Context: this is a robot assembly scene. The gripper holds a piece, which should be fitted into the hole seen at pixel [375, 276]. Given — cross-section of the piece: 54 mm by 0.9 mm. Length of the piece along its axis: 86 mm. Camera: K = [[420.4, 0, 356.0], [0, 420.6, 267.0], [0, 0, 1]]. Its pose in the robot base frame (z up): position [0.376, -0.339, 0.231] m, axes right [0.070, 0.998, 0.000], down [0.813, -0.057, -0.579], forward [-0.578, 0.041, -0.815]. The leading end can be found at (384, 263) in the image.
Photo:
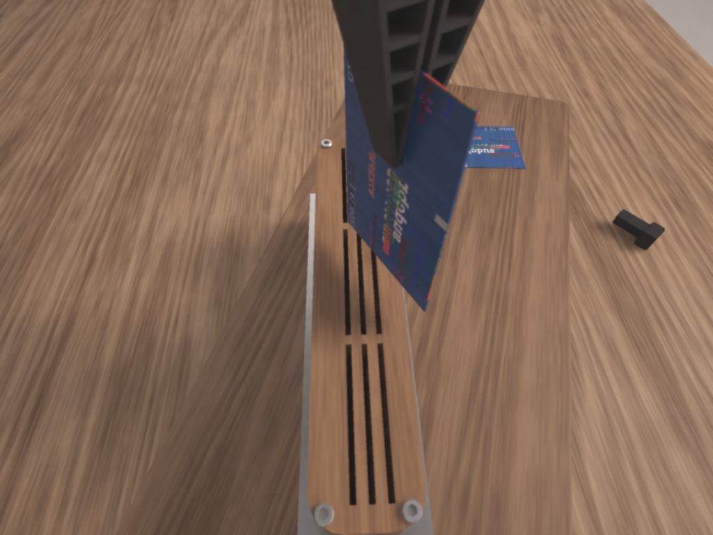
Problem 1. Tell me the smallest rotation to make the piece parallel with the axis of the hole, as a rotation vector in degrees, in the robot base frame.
[0, 0, 0]
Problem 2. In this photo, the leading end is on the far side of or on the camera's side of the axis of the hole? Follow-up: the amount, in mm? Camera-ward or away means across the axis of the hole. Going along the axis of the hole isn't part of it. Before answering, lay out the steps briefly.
Leading end at (384, 263), hole at (375, 276)
Gap along the axis ≈ 12.0 mm
Pushed straight in, it lands at (382, 279)
Its miss has a component of 2.6 px towards the camera
Scale that way ≈ 1.9 px/mm
Offset = 2.6 / 1.9 = 1.4 mm
Answer: 1.4 mm to the camera's side
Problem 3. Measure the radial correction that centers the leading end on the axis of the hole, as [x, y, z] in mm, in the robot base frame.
[-1.9, -3.1, 0.0]
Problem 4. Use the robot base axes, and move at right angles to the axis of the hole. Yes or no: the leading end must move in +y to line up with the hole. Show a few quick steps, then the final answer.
Move right ≈ -3.3 mm, along [0.16, 0.99, 0.00]
Move away from the camera ≈ 1.4 mm, along [-0.99, 0.16, 0.00]
y: -3.3 × 0.99 + 1.4 × 0.16 = -3.0 mm
Answer: no
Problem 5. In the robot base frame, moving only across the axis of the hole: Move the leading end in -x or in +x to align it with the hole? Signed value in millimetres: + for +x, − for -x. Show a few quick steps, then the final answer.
Move right ≈ -3.3 mm, along [0.16, 0.99, 0.00]
Move away from the camera ≈ 1.4 mm, along [-0.99, 0.16, 0.00]
x: -3.3 × 0.16 + 1.4 × -0.99 = -1.9 mm
Answer: -1.9
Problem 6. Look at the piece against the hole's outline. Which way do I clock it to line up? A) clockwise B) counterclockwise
A
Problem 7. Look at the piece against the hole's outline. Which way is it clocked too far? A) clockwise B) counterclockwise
B
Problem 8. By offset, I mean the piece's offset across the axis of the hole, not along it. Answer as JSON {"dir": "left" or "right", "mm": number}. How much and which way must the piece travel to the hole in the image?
{"dir": "left", "mm": 3.3}
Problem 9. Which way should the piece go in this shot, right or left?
It should go left.
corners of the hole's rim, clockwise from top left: (369, 228), (373, 228), (382, 333), (376, 334)
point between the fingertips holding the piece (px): (393, 154)
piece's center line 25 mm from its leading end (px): (387, 223)
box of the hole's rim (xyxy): [369, 228, 382, 334]
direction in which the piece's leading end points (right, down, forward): [0.00, 0.58, 0.82]
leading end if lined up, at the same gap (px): (376, 260)
